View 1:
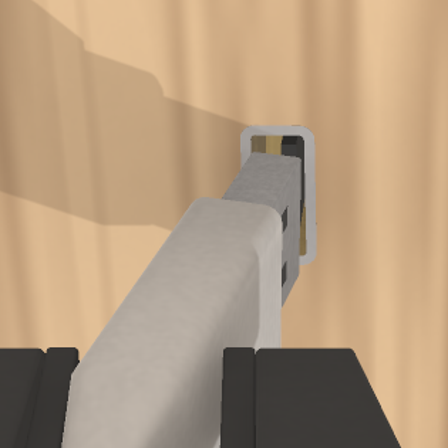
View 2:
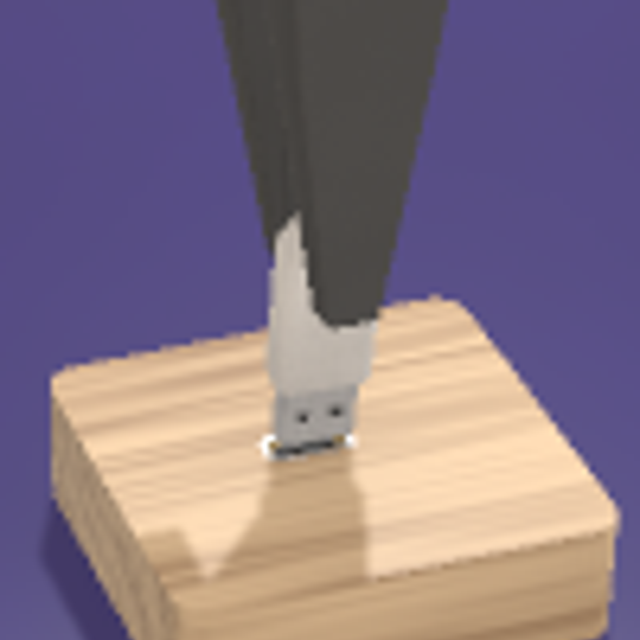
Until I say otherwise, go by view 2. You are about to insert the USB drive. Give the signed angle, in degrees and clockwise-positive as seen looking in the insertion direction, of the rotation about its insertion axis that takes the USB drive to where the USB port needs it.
-2°
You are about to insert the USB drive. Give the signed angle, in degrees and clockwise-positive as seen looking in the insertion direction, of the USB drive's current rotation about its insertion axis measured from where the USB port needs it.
+2°
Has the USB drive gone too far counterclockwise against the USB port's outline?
No
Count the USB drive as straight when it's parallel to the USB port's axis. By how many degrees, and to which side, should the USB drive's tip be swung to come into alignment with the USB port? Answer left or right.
3 degrees, right
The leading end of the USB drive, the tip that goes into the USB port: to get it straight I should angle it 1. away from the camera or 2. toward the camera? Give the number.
2
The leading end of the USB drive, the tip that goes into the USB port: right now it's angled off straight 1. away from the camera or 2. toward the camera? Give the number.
1
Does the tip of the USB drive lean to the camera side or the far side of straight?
It leans to the far side, by 10°.
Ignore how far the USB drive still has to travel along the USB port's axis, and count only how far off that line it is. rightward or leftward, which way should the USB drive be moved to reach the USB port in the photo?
leftward
